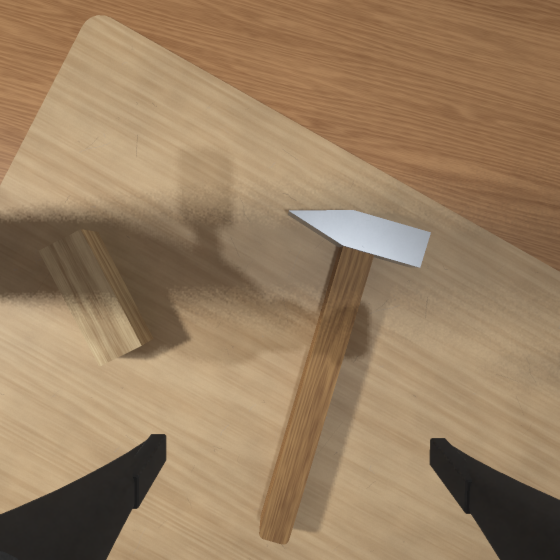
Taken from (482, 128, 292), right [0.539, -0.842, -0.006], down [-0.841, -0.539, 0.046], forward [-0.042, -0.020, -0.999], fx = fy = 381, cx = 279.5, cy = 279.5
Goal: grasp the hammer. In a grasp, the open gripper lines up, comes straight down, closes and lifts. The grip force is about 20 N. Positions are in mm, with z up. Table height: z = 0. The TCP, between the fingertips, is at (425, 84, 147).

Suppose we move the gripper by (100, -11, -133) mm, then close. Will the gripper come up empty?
No.

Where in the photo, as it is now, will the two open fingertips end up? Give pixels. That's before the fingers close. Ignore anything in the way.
(307, 253) and (447, 254)

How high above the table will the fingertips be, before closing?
13 mm

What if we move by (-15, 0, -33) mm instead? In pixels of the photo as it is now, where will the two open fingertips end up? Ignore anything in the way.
(171, 439) and (384, 442)

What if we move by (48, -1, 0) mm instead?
(234, 346) and (500, 349)

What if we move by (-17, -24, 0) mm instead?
(195, 514) and (455, 518)

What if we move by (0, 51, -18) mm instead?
(80, 364) and (314, 367)

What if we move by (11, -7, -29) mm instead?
(210, 404) and (429, 407)

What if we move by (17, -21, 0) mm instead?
(236, 440) and (499, 444)

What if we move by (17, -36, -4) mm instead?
(268, 456) and (524, 460)

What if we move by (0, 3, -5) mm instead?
(163, 437) and (417, 441)
